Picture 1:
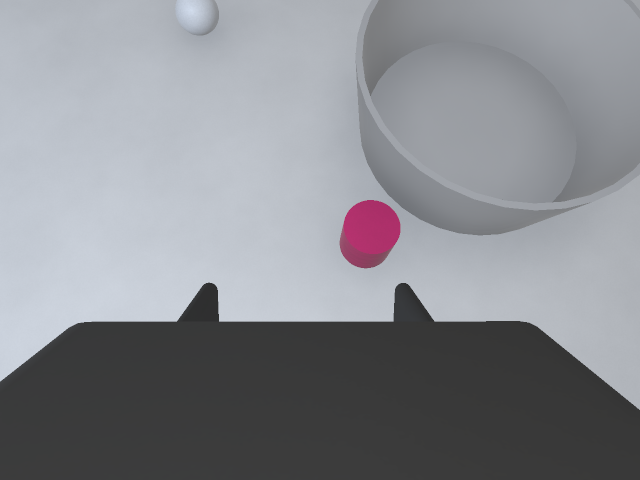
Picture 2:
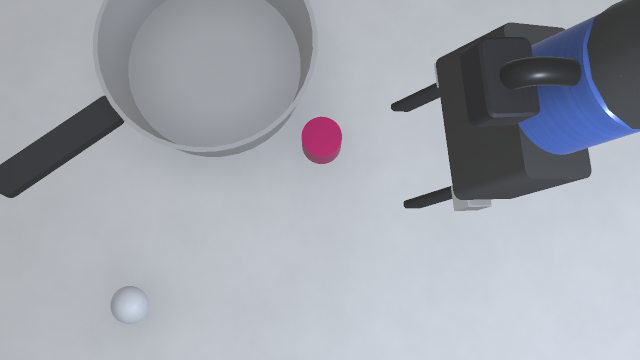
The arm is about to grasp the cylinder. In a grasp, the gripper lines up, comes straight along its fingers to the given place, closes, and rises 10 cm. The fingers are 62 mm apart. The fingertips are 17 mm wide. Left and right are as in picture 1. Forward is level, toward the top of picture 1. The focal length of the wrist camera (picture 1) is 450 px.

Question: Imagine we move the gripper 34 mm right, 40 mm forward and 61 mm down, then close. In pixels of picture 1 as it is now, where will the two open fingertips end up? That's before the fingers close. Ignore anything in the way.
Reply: [313, 246] and [433, 246]

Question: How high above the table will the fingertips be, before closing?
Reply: 40 mm

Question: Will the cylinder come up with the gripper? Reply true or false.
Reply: false
